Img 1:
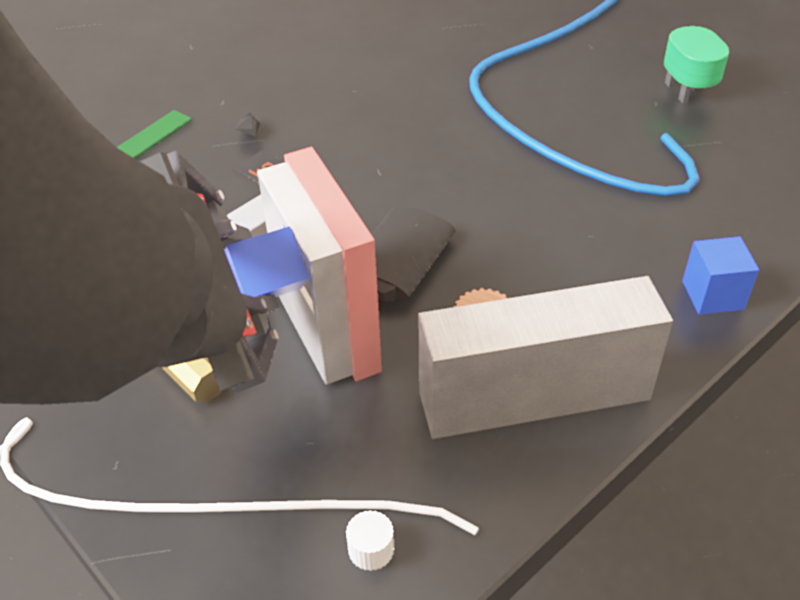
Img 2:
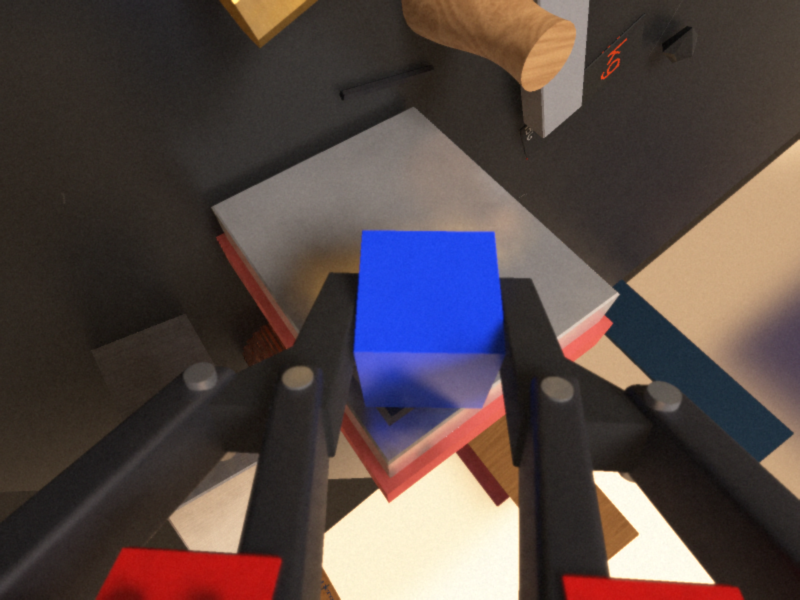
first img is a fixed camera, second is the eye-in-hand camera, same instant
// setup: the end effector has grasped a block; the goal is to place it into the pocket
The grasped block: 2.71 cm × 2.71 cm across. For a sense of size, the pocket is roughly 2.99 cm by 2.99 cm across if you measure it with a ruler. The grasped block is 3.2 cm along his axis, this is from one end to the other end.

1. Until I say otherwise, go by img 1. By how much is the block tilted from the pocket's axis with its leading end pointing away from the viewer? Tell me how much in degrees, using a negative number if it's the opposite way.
0

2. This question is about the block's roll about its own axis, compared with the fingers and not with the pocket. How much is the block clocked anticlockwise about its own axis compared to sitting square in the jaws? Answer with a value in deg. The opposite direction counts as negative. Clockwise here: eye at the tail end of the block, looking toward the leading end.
2

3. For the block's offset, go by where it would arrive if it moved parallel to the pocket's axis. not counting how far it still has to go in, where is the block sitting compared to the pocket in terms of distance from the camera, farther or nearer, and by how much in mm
nearer, 5 mm

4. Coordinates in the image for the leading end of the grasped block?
(296, 257)

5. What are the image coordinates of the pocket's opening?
(298, 268)

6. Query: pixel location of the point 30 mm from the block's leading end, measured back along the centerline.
(237, 276)

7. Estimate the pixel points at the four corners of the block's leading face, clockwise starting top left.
(290, 225), (309, 278), (301, 288), (283, 238)

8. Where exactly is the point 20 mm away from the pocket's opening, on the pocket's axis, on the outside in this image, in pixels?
(260, 280)

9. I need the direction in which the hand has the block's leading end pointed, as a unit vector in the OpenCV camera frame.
[0.90, -0.32, 0.28]

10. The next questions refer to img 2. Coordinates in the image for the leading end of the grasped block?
(423, 354)

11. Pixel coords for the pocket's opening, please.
(405, 333)

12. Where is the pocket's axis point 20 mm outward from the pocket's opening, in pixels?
(405, 293)

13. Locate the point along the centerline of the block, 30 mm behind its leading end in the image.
(428, 292)

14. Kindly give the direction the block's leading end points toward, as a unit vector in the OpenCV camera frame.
[0.01, 0.50, 0.87]

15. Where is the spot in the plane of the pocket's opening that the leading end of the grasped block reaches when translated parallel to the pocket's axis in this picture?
(423, 354)

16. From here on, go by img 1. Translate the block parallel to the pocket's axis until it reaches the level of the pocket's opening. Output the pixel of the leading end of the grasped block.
(296, 257)

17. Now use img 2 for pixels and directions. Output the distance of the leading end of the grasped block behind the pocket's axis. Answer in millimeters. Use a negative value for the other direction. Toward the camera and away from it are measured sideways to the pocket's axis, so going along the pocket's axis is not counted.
-6
